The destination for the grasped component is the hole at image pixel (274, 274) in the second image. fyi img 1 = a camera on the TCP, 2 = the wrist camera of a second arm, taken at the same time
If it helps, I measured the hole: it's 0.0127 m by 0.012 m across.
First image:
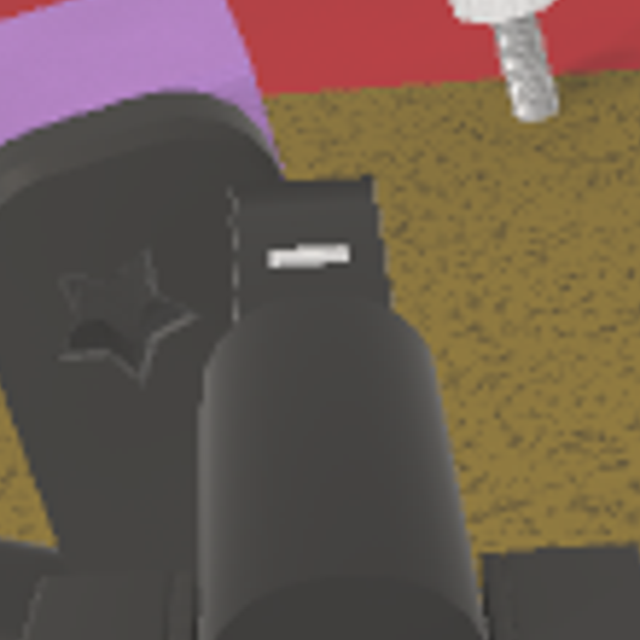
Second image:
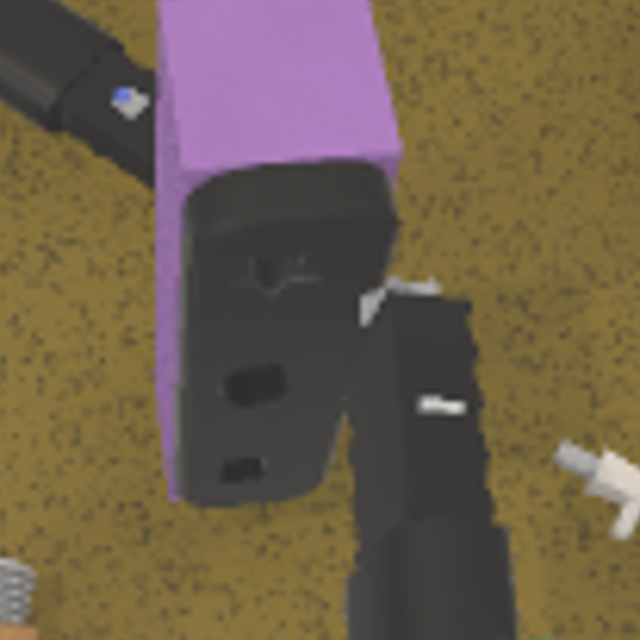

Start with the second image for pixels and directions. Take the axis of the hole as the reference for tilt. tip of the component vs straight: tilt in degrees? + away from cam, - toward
+5.9°

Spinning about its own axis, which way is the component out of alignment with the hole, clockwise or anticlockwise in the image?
It's out clockwise.

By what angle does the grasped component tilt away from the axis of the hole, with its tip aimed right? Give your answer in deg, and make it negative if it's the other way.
5.3

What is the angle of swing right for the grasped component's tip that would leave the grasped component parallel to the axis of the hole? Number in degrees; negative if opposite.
-5.3
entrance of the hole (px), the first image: (121, 317)
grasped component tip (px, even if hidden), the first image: (307, 264)
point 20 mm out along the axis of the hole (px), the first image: (142, 418)
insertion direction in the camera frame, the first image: [-0.16, -0.35, 0.92]
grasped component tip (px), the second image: (401, 294)
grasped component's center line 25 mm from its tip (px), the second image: (415, 444)
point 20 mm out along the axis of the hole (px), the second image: (294, 395)
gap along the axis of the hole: 6.8 mm
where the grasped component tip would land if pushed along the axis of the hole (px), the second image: (393, 254)
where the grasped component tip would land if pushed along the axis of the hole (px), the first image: (295, 234)
